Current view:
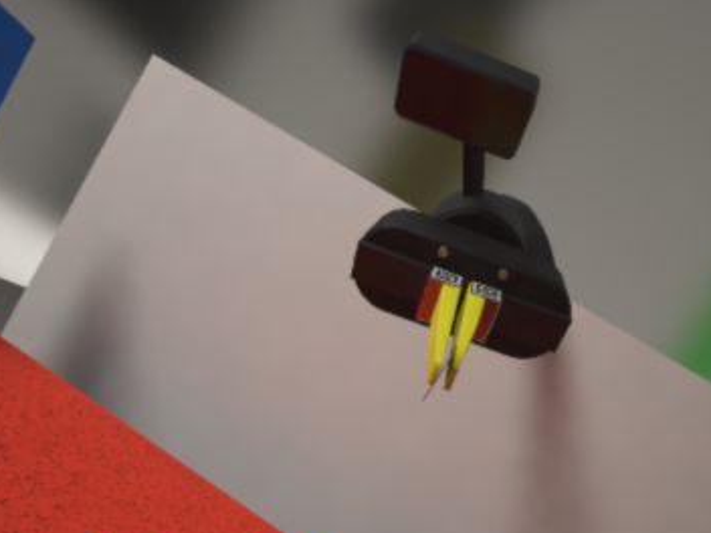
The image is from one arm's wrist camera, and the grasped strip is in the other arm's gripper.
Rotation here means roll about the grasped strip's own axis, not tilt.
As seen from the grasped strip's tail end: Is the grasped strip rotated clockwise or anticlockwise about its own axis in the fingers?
Anticlockwise
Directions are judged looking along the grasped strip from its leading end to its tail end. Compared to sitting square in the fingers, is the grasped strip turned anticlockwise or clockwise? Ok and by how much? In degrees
Clockwise, 13°
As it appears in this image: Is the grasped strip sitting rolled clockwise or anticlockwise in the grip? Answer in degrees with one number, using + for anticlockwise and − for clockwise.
-13
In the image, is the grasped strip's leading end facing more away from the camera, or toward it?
Toward
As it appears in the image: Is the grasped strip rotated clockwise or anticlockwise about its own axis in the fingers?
Clockwise
